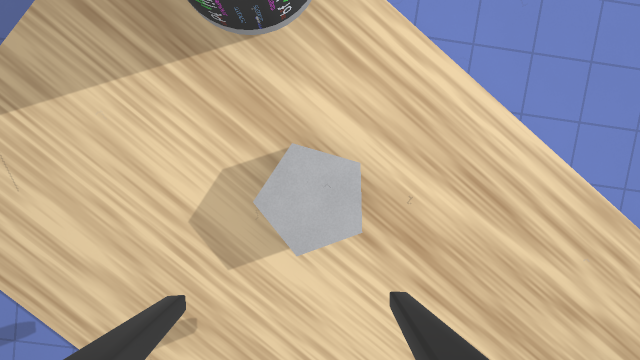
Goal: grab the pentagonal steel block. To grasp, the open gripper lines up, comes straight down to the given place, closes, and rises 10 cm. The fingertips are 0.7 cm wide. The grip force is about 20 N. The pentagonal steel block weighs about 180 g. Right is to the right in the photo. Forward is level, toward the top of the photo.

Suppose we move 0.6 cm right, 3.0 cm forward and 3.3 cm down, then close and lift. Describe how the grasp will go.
It's held firmly, and lifts cleanly.
